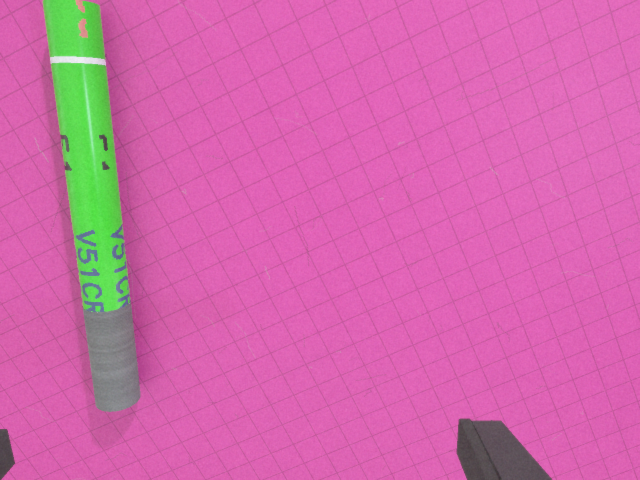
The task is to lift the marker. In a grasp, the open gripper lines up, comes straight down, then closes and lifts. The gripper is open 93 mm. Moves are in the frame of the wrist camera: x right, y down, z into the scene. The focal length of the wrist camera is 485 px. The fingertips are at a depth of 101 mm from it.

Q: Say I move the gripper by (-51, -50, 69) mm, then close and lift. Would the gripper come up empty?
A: No
